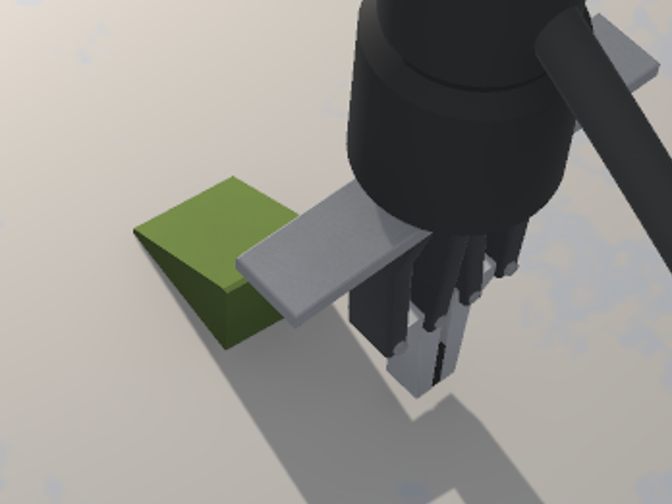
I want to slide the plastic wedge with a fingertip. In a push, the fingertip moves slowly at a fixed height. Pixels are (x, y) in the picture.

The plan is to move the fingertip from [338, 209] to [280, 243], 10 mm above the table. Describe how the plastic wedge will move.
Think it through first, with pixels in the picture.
In the picture, it goes mostly left.
The center of mass is at [242, 260].
The push's line passes through the center of mass.
Pushing left, through the center of mass, slides it with almost no turn.
Answer: It slides along with almost no turn.
